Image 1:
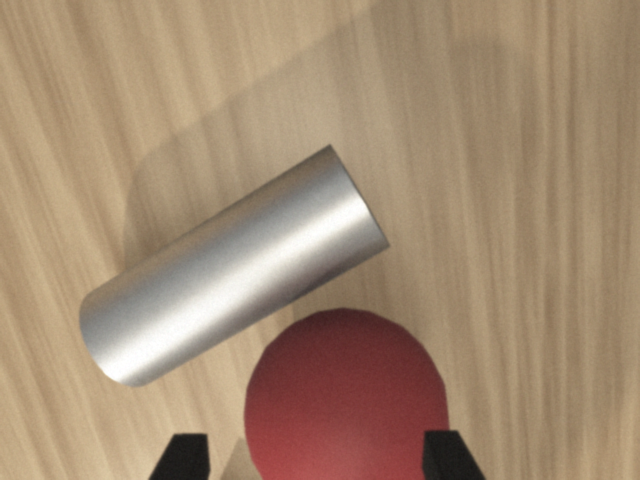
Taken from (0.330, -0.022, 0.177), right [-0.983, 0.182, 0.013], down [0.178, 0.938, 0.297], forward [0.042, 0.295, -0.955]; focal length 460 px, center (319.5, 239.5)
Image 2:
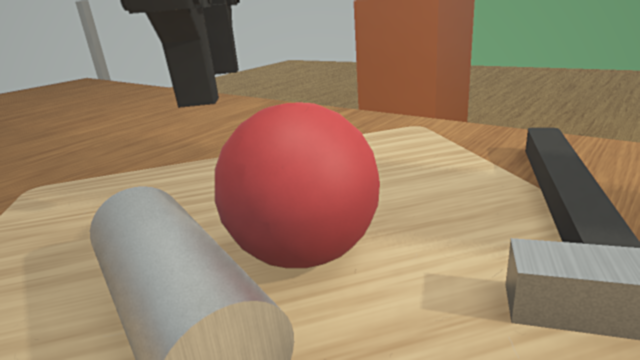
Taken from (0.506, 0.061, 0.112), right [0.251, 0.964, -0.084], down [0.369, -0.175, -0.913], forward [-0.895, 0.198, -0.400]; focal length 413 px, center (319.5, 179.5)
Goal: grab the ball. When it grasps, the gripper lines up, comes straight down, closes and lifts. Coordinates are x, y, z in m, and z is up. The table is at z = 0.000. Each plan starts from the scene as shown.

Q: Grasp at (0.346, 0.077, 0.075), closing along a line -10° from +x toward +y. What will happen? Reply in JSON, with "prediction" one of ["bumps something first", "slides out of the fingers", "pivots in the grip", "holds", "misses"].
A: {"prediction": "misses"}

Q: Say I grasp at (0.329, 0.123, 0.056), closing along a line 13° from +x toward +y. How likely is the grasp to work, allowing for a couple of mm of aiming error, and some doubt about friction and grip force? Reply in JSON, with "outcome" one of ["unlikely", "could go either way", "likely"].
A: {"outcome": "unlikely"}
